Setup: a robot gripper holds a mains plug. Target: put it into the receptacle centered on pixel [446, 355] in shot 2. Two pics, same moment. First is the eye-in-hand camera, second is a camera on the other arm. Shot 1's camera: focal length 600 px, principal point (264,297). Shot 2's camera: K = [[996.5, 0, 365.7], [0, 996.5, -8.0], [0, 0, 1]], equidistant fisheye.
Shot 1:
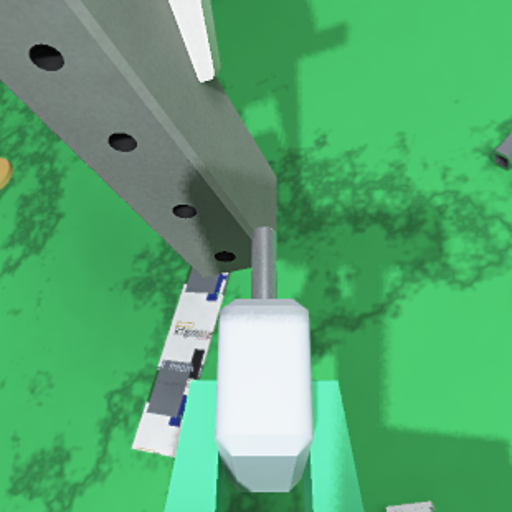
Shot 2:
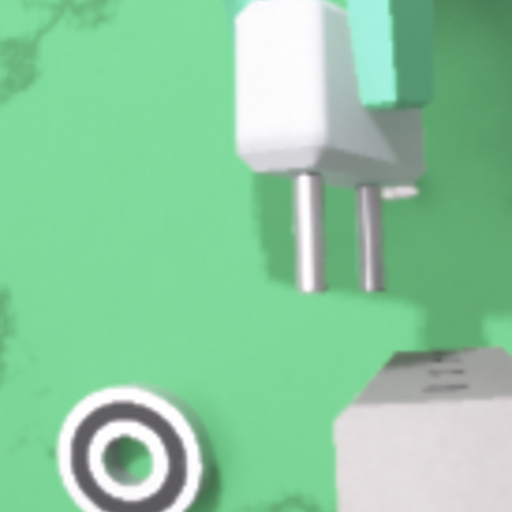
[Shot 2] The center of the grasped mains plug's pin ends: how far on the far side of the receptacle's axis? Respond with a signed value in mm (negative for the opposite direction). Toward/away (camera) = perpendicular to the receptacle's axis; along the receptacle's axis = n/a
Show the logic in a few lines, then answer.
Shot 2: tip at (344,292), receptacle at (446,355)
Shot 1: tip at (264,258), receptacle at (206,235)
Let g be the gap along the axis, d the offset away from shot 2's camera, and s the offset to the right in shot 2
s ≈ -14.4 mm
In shot 2 it looks 9.9 mm out along the axis: 1.0 g + 0.06 d = 9.9
In shot 1 it looks 11.3 mm across the axis (right is positive): 0.52 d - 0.86 s = 11.3
Solving: g = 10.0 mm, d = -2.1 mm
=> -2.1
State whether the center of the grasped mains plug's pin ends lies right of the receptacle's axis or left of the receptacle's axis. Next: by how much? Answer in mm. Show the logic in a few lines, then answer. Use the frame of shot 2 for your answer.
Tip at (344,292), receptacle at (446,355)
Gap along the axis ≈ 10.1 mm
Pushed straight in, it lands at (347,361)
Its miss has a component of 99.3 px left
Scale that way ≈ 6.9 px/mm
Offset = 99.3 / 6.9 = 14.4 mm
=> Left, 14.4 mm
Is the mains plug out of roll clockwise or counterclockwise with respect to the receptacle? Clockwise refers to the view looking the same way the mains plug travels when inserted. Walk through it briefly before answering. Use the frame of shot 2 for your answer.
Across its tip, its midline runs from (331,293) to (357,292)
Matched to the receptacle, that would run from (329,293) to (358,292)
So it's rolled about 22° clockwise
=> Clockwise
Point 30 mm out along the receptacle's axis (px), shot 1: (199,370)
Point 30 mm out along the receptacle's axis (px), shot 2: (435,155)
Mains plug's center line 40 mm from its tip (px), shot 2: (334,28)
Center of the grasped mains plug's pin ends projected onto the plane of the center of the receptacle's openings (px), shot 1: (264,214)
